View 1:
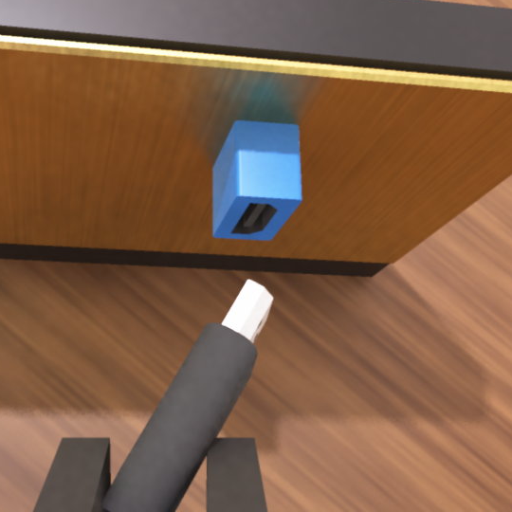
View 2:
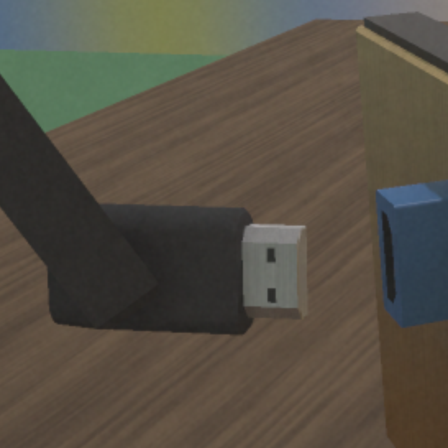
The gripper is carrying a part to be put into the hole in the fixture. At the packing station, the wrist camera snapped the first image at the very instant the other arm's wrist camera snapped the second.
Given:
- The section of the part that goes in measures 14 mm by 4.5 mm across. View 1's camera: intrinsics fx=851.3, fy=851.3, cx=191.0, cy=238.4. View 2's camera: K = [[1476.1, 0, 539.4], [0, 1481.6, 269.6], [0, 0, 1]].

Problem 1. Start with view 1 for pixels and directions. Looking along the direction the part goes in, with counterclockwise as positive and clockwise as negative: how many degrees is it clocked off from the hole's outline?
9.6°
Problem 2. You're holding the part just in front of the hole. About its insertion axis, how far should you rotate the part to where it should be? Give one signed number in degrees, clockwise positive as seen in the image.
+9.6°
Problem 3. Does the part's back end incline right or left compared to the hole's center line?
left
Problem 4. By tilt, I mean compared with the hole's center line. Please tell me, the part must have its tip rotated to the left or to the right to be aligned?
To the left.
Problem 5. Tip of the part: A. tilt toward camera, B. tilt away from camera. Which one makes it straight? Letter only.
A
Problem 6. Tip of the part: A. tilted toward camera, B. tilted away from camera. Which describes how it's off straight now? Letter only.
B
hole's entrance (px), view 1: [254, 219]
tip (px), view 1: [257, 301]
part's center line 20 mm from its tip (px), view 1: [195, 410]
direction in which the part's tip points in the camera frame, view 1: [0.50, -0.78, 0.38]
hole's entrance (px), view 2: [389, 258]
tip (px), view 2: [303, 273]
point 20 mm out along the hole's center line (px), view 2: [261, 279]
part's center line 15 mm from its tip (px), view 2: [208, 270]
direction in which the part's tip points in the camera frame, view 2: [0.99, 0.03, -0.14]
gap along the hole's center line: 14 mm
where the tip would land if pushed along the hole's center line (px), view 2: [389, 259]
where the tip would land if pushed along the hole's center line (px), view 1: [255, 220]
